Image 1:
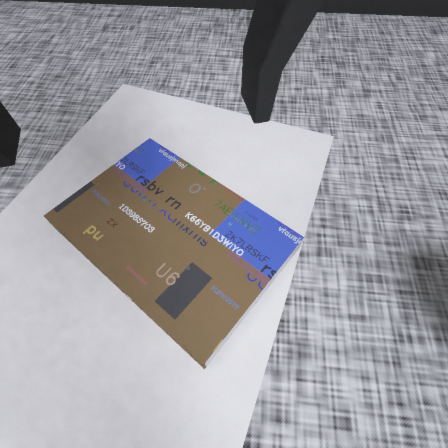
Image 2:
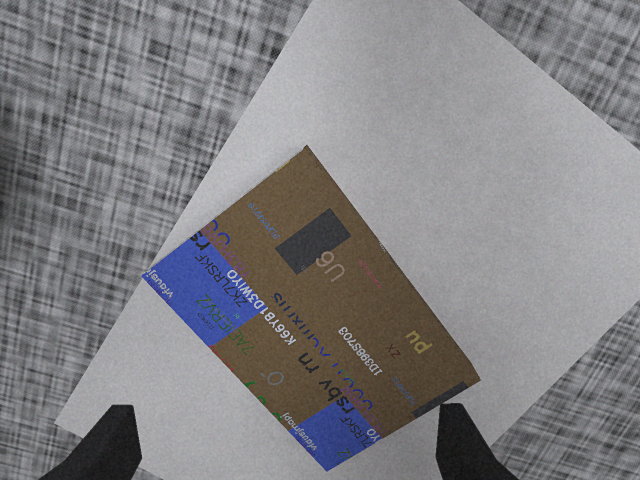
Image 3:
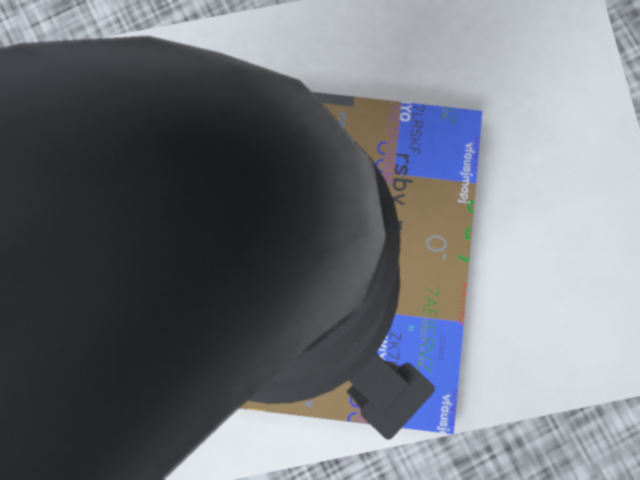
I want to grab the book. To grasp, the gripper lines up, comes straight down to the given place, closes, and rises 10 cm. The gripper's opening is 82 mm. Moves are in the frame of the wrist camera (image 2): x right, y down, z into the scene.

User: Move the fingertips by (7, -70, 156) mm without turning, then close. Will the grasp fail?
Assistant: Yes

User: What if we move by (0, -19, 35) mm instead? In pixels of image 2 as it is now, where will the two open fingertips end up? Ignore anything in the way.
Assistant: (180, 335) and (410, 334)

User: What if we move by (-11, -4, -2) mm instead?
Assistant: (92, 421) and (398, 420)

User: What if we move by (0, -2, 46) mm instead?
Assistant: (189, 373) and (403, 372)

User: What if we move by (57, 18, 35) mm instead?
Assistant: (338, 438) and (569, 437)

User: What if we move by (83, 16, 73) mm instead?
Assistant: (393, 395) and (578, 394)

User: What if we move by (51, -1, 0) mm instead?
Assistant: (322, 428) and (622, 427)
